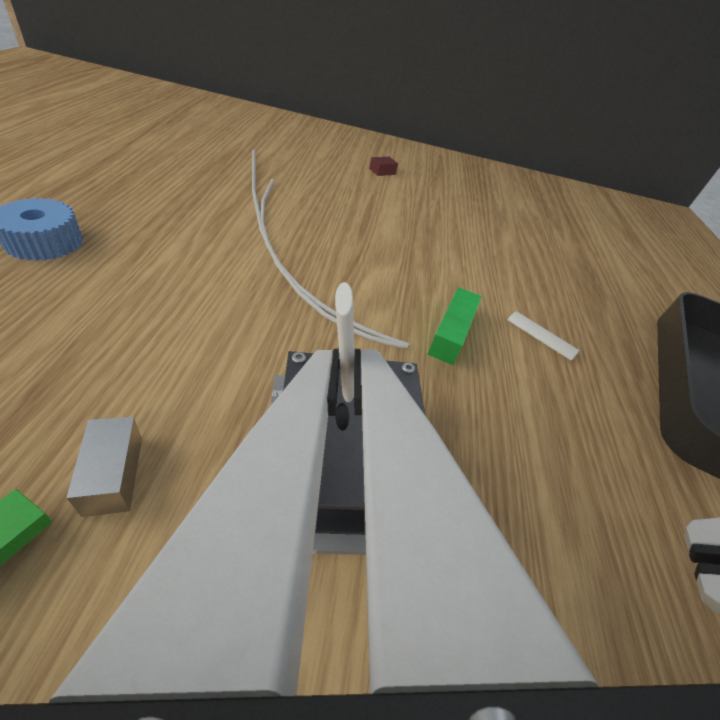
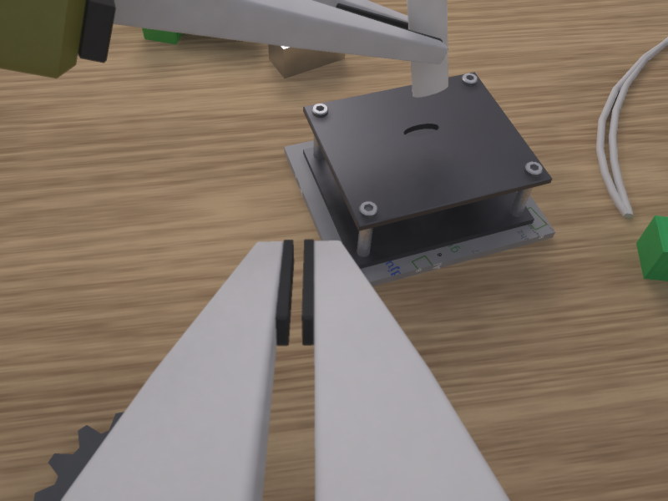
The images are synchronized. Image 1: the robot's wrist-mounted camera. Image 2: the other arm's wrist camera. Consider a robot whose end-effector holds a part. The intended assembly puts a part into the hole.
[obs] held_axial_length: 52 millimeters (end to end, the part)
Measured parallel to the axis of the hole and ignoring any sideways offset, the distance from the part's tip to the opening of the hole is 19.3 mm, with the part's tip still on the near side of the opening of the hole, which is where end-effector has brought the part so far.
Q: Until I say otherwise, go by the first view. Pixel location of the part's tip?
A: [348, 387]
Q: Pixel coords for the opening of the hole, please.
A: [342, 416]
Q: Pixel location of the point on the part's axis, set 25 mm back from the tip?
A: [346, 350]
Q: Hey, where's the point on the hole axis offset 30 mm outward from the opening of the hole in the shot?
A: [352, 371]
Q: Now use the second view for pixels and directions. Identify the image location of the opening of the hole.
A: [421, 130]
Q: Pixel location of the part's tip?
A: [430, 91]
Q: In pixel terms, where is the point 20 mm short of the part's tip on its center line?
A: [428, 42]
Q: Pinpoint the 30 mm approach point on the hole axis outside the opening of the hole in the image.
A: [433, 68]
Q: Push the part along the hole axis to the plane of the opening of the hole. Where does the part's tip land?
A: [423, 129]
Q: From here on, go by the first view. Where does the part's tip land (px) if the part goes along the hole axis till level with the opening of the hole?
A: [342, 414]
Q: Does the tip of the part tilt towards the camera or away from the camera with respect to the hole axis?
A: away
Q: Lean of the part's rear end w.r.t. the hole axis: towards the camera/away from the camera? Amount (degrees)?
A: 9° towards
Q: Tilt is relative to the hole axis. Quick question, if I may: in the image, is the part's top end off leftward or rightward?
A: It is off 8° leftward.
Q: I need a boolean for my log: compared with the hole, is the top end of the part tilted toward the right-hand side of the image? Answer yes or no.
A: no
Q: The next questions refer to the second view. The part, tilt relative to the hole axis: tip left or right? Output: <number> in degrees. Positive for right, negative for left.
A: +11
